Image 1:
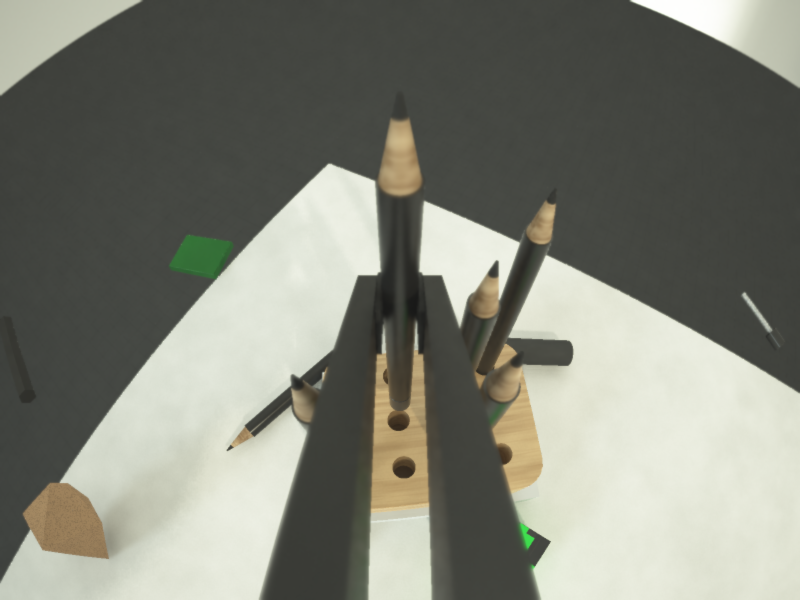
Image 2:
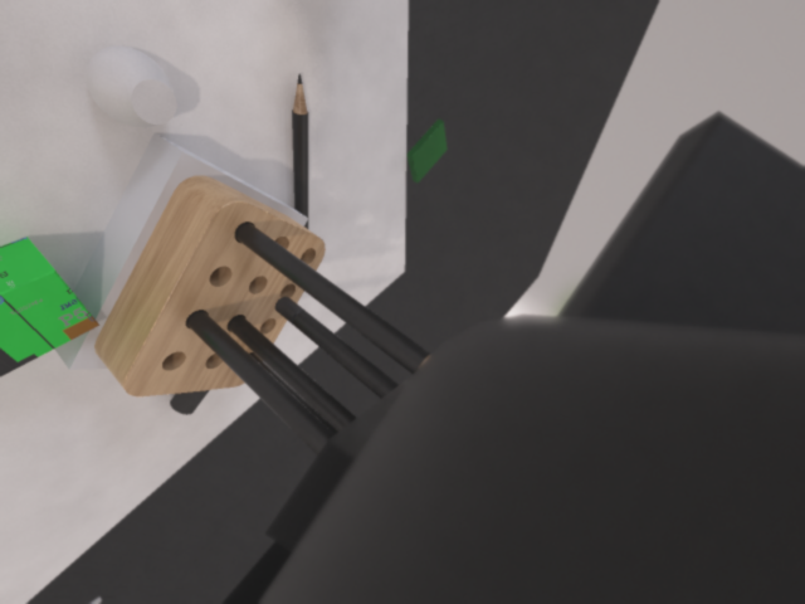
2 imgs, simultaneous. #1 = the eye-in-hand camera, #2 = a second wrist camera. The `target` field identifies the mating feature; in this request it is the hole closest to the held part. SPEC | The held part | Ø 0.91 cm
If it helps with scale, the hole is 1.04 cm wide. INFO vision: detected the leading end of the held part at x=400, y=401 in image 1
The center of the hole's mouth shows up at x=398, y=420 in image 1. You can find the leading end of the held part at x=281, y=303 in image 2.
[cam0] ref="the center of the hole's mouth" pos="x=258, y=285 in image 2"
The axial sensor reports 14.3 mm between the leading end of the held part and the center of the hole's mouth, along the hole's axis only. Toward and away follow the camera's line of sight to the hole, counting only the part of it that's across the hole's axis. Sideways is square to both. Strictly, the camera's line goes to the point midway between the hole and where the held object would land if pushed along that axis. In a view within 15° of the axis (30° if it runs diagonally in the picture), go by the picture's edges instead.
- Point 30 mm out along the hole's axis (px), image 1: x=398, y=400
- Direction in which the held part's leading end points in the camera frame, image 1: [0.00, 0.53, 0.85]
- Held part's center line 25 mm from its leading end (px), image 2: x=315, y=331
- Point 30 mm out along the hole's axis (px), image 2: x=298, y=317
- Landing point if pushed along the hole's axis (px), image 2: x=263, y=288
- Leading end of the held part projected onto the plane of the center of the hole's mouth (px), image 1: x=400, y=411

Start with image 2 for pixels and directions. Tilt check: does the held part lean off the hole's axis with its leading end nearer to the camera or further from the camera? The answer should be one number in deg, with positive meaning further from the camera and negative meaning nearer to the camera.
0

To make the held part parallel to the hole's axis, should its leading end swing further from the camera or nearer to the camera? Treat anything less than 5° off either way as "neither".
neither

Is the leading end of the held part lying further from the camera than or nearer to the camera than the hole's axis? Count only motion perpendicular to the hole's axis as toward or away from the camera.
Further

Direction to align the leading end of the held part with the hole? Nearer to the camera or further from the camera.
Nearer
